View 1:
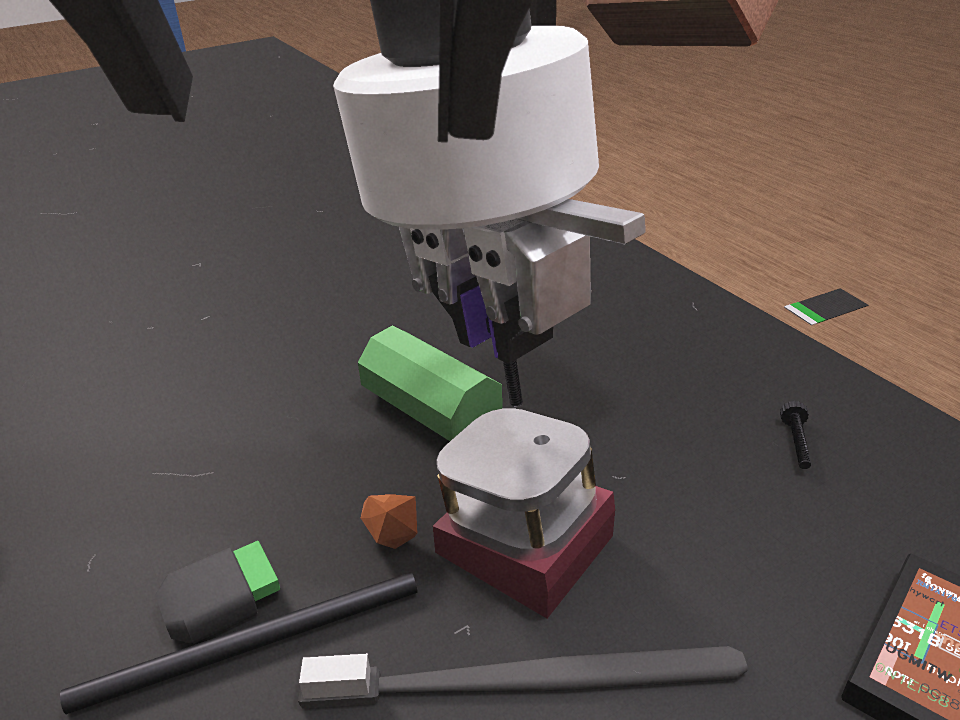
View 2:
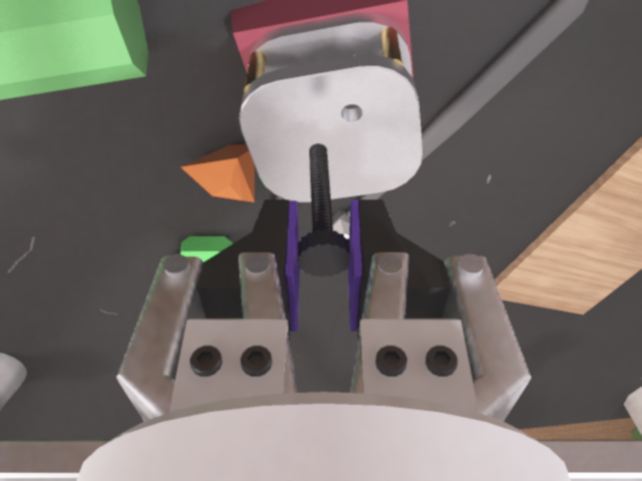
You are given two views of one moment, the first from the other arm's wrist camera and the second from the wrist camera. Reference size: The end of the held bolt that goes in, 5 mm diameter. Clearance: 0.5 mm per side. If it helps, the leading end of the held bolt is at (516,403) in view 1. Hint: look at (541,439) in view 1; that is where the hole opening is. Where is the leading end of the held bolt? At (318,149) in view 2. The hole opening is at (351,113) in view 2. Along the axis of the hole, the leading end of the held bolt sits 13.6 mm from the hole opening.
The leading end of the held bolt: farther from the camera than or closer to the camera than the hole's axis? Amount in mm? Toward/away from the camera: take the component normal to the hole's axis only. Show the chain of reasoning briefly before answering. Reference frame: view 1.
View 1: tip at (516,403), hole at (541,439)
View 2: tip at (318,149), hole at (351,113)
Let g be the gap along the axis, d the offset away from view 1's camera, and s the offset to the right in view 1
s ≈ -7.0 mm
In view 1 it looks 14.5 mm out along the axis: 0.81 g + 0.59 d + 0.01 s = 14.5
In view 2 it looks 8.7 mm out along the axis: 0.6 g - 0.55 d - 0.58 s = 8.7
Solving: g = 13.4 mm, d = 6.2 mm
Answer: 6.2 mm farther
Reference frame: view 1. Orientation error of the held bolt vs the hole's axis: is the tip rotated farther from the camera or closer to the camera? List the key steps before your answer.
If it were straight, the held bolt would be seen about 57° from end-on
It's seen about 54° from end-on
Its rear end leans 57 - 54 = 3° closer to the camera, so its tip points farther from the camera
Answer: farther
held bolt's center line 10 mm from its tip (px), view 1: (512,380)
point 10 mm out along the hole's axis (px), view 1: (538,417)
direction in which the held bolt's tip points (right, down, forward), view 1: [0.14, 0.84, 0.53]
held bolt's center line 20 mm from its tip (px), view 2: (321,206)
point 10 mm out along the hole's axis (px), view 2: (353,136)
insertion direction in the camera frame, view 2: [0.00, -0.76, 0.65]
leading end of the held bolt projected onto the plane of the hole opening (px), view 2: (318,117)
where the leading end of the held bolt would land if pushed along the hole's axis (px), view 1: (521,433)
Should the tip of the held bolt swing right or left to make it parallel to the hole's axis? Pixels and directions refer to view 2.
right
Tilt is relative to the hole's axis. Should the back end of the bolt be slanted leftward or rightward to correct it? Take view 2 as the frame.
It should be slanted leftward.
